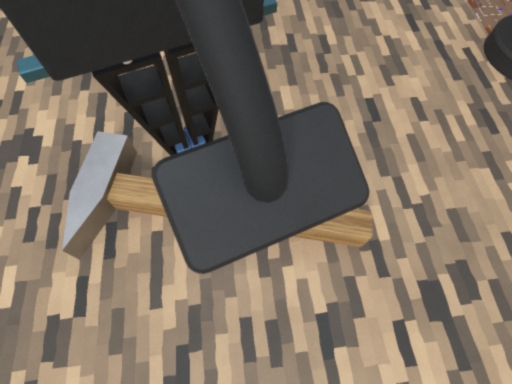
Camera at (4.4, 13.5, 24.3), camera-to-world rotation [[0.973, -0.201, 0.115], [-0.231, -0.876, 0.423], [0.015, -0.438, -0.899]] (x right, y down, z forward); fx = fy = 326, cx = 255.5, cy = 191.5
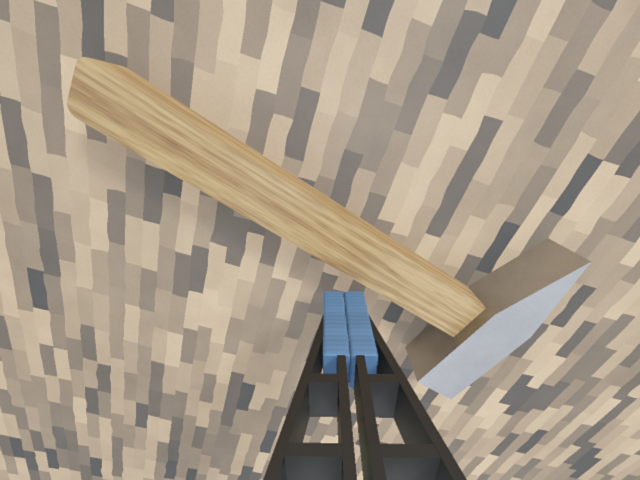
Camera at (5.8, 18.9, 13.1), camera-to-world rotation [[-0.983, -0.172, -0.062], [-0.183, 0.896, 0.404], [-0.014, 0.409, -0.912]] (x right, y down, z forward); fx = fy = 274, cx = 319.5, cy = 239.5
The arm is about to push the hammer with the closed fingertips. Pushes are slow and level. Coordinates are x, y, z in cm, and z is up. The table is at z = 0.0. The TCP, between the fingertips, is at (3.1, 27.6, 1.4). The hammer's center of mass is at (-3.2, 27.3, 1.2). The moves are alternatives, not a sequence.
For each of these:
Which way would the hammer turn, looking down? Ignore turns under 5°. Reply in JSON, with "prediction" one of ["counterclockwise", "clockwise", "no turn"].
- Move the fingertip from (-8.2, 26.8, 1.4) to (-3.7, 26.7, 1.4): {"prediction": "counterclockwise"}
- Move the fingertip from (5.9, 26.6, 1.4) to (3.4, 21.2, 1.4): {"prediction": "clockwise"}
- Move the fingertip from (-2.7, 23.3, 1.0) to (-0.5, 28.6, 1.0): {"prediction": "counterclockwise"}
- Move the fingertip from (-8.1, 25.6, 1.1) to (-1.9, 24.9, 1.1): {"prediction": "counterclockwise"}
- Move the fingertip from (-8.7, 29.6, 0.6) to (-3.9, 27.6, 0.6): {"prediction": "no turn"}
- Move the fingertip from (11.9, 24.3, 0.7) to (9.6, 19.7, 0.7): {"prediction": "clockwise"}
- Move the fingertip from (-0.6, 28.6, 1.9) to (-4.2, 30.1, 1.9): {"prediction": "counterclockwise"}
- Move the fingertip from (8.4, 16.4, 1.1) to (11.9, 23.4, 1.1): {"prediction": "counterclockwise"}
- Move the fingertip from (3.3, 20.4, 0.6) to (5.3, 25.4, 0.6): {"prediction": "counterclockwise"}
